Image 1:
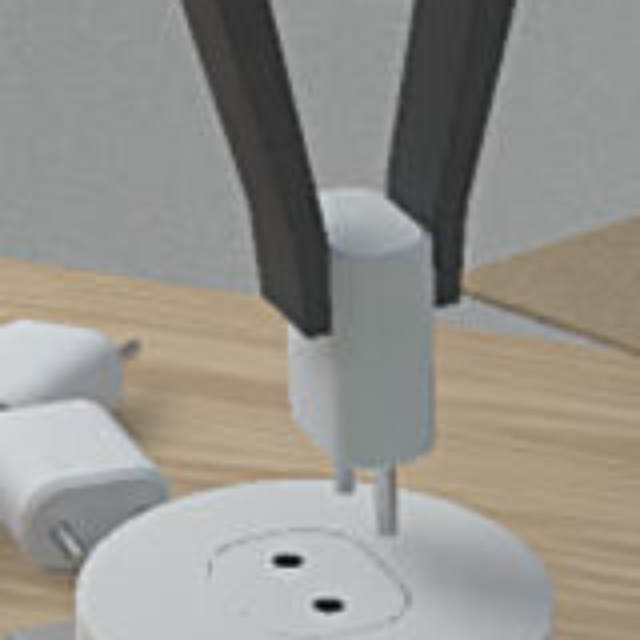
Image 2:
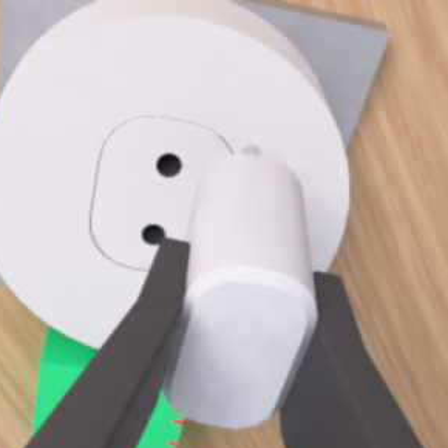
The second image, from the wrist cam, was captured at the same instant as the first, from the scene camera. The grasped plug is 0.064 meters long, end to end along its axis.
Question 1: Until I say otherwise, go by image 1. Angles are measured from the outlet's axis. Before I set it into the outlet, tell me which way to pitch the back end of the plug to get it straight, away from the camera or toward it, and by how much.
Away from the camera by 2°

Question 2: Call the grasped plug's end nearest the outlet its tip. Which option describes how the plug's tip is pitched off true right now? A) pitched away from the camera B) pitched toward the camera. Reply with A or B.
A

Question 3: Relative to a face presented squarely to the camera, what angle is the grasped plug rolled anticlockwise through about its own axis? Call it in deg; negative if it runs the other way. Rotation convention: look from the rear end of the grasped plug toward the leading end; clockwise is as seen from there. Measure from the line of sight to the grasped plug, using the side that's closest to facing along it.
25

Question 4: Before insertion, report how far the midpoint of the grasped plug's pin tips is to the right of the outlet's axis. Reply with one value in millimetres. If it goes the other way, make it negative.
10.8

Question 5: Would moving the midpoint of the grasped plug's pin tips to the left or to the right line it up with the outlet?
Left

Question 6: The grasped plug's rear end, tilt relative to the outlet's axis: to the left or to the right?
Left

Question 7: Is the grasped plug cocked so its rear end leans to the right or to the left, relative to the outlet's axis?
Left

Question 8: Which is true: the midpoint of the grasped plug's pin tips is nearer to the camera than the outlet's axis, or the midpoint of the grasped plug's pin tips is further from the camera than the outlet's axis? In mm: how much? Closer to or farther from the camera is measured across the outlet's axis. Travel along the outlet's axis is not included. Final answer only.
Further, 16.3 mm
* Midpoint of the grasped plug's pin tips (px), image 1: (366, 512)
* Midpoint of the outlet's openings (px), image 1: (308, 582)
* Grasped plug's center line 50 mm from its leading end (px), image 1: (359, 285)
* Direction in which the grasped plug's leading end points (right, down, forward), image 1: [0.00, 0.91, 0.42]
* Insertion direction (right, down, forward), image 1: [-0.06, 0.92, 0.39]
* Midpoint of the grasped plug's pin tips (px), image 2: (240, 191)
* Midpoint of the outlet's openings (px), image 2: (160, 201)
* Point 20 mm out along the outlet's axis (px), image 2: (158, 242)
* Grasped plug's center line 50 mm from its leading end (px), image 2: (236, 313)
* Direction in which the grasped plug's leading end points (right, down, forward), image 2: [0.12, -0.62, 0.77]
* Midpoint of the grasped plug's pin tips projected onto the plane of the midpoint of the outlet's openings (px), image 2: (238, 177)
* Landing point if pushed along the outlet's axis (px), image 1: (364, 544)
